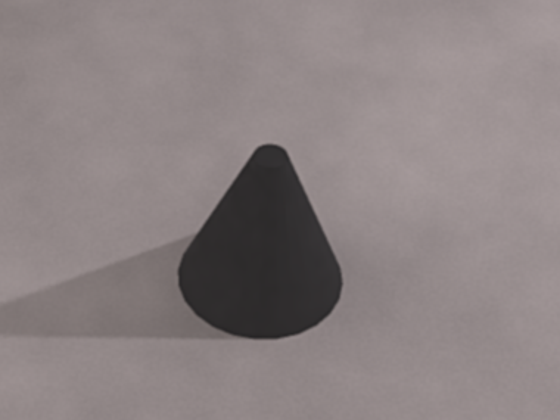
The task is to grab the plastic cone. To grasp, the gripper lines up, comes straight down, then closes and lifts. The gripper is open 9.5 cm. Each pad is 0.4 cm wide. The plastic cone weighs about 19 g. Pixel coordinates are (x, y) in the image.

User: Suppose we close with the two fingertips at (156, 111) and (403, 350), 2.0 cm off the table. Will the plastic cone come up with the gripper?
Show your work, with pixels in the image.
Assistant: Way in: clear.
The fingers overlap it by 2.0 cm from their tips.
Width at the pads: 2.3 cm
Once gripped, the pads press on it about 20° from head-on.
Weight: about 19 g
Center of mass: (263, 242), 0.1 cm horizontally from the middle of where it's gripped
The pads can hold that.
Answer: Yes.
